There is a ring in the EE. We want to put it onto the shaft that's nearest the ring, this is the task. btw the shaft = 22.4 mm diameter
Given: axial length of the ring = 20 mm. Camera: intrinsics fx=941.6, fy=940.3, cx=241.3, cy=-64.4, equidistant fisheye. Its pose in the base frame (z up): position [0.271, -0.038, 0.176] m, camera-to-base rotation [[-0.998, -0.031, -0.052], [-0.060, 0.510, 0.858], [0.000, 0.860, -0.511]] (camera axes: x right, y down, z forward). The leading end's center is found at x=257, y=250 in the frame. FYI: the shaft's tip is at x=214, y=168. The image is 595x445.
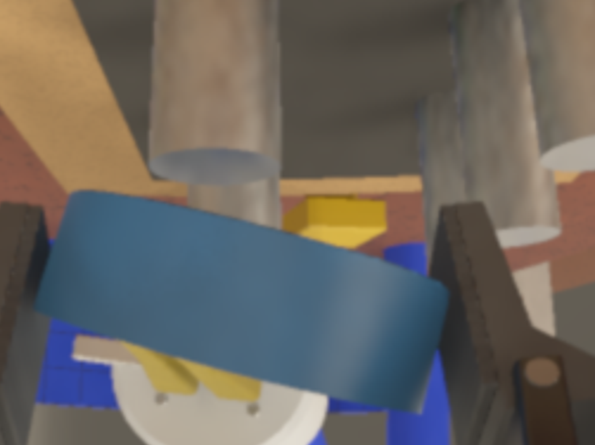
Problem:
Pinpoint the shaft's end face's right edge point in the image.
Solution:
x=281, y=168

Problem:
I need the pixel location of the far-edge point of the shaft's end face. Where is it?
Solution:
x=216, y=185

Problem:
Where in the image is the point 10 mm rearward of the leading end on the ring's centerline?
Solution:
x=241, y=309

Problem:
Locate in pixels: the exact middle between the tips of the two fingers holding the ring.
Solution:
x=241, y=250

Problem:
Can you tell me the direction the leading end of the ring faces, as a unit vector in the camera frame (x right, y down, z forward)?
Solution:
[0.26, -0.87, 0.41]

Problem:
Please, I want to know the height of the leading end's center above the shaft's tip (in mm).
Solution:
15.0 mm

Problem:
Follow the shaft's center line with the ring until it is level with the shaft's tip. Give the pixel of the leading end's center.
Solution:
x=257, y=163

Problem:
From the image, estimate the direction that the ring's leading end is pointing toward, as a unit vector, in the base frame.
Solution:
[-0.26, -0.10, -0.96]

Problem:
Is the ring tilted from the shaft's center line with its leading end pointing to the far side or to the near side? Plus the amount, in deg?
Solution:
near side, 5°

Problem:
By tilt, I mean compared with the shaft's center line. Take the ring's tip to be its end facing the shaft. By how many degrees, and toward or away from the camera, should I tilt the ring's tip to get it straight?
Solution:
5 degrees, away from the camera.

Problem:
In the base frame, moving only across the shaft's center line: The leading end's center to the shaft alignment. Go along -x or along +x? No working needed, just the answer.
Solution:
+x

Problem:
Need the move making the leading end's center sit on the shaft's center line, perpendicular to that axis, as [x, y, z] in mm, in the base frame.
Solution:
[6.9, 3.2, 0.0]

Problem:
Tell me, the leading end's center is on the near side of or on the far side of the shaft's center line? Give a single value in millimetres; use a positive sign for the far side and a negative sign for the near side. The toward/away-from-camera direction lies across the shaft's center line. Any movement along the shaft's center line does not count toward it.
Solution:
-2.9

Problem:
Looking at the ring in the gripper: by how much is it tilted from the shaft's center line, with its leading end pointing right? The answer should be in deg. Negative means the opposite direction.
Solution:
+15

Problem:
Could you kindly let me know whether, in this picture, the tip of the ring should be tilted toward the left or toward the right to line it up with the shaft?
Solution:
The tip should be tilted toward the left.
